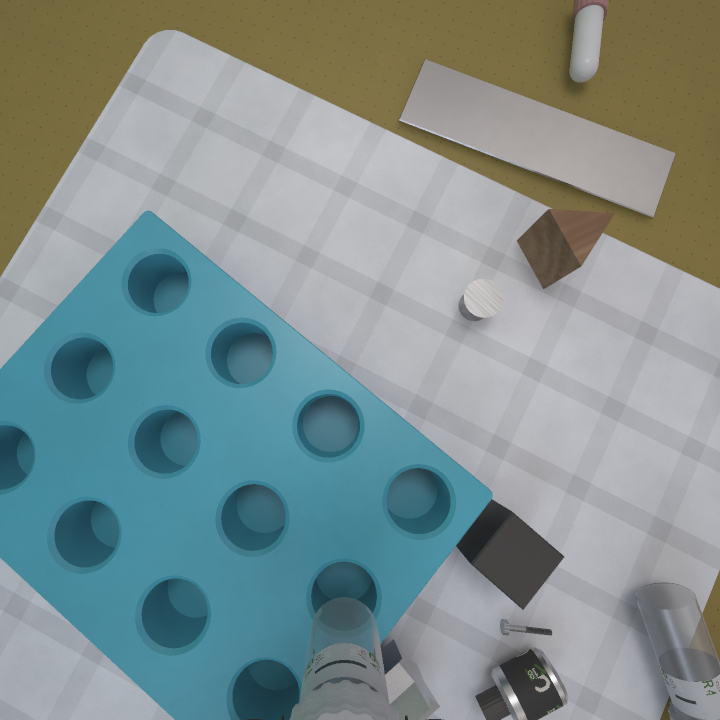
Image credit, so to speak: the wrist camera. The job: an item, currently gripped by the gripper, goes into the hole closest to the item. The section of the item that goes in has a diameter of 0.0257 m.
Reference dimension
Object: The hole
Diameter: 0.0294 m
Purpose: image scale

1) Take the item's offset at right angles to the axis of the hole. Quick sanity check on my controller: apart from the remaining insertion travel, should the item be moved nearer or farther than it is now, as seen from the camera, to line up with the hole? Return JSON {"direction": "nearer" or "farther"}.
{"direction": "nearer"}
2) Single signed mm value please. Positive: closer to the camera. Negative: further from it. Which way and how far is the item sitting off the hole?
-1.8
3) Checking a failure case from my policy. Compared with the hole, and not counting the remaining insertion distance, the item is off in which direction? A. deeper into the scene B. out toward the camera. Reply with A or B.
A
